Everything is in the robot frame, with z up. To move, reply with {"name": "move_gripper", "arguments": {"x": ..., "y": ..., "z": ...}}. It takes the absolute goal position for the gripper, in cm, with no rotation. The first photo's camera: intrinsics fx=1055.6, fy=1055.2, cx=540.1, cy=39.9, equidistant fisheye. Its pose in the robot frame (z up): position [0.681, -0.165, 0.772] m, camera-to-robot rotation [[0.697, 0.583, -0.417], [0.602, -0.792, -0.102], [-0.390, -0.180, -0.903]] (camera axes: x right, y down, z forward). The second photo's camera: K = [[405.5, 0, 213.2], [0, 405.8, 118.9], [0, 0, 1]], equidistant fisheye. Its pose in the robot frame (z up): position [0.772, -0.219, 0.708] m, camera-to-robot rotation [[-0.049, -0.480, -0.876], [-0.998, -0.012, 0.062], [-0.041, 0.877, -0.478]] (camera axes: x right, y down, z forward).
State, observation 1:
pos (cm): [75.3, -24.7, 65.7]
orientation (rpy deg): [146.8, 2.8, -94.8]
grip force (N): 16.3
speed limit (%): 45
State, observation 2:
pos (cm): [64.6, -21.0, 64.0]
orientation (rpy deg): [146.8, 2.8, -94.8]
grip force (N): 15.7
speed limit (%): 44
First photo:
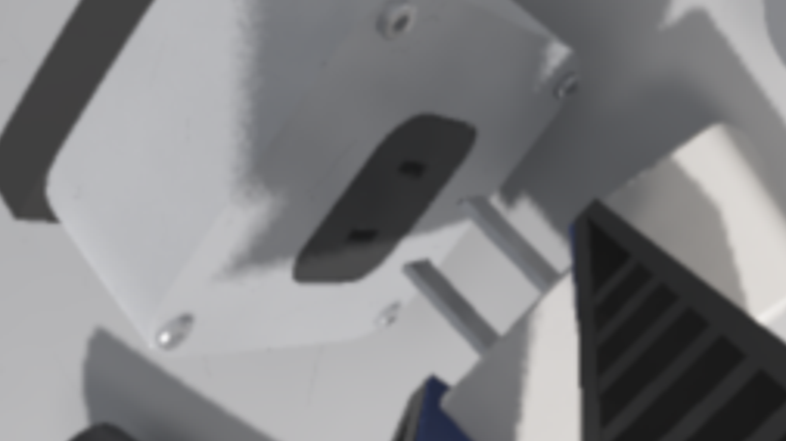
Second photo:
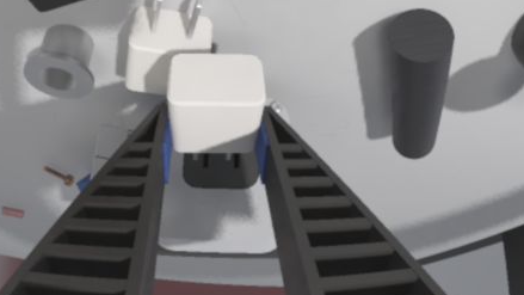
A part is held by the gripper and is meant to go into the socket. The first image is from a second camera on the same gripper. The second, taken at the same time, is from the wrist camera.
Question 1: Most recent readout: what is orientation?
[146.8, 2.8, -94.8]

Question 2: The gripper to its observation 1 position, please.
{"name": "move_gripper", "arguments": {"x": 75.3, "y": -24.7, "z": 65.7}}

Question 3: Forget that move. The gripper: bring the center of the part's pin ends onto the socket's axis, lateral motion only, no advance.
{"name": "move_gripper", "arguments": {"x": 64.6, "y": -21.3, "z": 63.8}}
